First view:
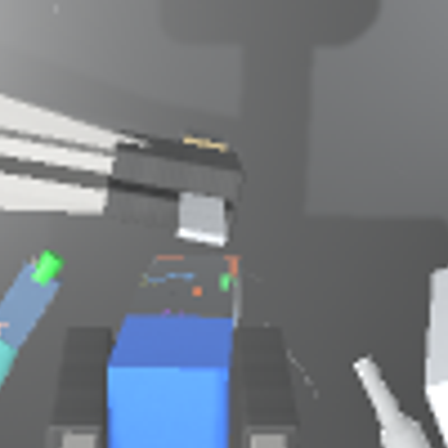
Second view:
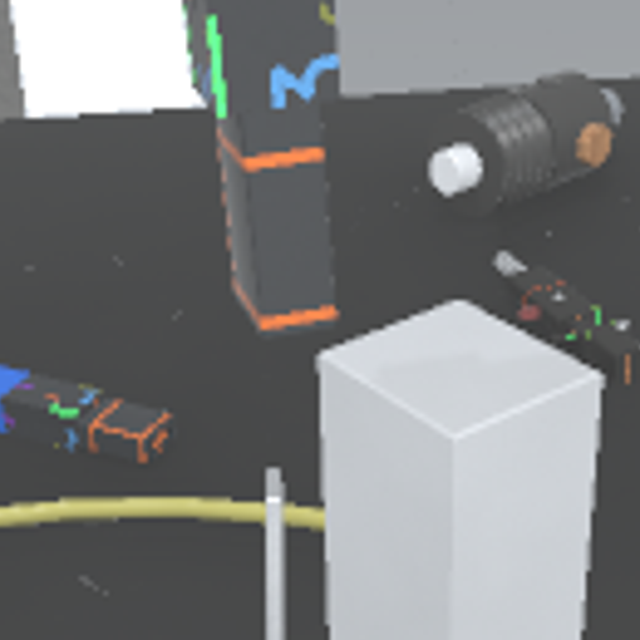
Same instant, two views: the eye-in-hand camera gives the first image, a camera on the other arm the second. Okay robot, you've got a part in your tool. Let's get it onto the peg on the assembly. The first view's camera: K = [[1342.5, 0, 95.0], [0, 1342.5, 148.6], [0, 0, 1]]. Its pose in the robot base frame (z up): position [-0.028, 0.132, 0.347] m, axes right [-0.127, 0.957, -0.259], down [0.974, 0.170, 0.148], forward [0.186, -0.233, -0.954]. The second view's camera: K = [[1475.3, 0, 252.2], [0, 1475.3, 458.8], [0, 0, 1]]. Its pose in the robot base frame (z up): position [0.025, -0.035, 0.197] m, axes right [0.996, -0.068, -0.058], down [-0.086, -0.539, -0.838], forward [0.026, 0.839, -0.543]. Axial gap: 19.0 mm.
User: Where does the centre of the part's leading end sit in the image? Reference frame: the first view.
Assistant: (197, 277)
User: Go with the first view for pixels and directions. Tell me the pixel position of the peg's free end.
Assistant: (201, 237)
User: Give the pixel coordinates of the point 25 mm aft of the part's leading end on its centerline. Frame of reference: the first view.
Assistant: (188, 315)
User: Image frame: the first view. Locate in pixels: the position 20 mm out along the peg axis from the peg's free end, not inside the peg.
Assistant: (200, 272)
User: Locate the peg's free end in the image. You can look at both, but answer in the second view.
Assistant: (273, 482)
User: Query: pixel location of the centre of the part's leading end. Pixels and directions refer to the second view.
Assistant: (284, 310)
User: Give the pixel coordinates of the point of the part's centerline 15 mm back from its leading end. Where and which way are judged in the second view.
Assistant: (270, 165)
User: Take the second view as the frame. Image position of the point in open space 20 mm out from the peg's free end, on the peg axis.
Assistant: (271, 300)
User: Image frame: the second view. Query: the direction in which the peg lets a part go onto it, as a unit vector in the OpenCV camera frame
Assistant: [0.01, 0.93, 0.38]
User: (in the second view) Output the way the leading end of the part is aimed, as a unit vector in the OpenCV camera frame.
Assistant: [0.10, 0.90, 0.43]
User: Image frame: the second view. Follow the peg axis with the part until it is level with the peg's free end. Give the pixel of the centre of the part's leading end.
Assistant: (285, 483)
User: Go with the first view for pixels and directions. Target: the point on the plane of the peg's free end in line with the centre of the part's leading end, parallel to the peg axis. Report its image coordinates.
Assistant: (198, 243)
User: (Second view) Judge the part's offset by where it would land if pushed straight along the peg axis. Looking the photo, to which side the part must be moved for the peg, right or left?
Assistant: Left
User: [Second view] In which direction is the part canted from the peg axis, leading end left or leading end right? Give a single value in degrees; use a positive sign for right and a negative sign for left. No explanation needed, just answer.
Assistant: 5
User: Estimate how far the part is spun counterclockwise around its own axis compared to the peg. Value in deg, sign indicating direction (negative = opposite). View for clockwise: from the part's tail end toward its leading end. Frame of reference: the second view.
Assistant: 12
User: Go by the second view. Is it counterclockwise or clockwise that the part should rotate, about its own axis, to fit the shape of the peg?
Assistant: Clockwise
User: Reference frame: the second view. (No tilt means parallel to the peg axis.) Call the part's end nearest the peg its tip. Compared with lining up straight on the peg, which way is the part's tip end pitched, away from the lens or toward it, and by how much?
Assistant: Away from the lens, 3°
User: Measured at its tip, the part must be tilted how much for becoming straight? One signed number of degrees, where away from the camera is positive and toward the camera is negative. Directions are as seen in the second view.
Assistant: -3°
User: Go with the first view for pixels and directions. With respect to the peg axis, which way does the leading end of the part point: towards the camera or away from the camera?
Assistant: Away
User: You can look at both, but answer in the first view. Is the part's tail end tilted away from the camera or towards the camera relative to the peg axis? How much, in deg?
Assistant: 5° towards
